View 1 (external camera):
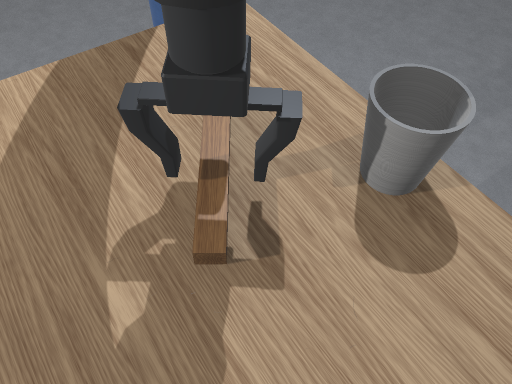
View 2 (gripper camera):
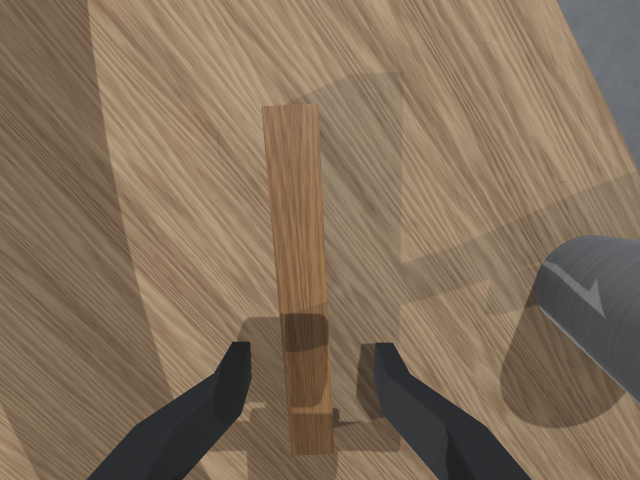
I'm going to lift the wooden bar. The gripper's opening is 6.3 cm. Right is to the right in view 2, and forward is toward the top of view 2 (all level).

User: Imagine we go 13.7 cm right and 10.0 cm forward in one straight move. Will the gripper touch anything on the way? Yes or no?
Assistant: Yes
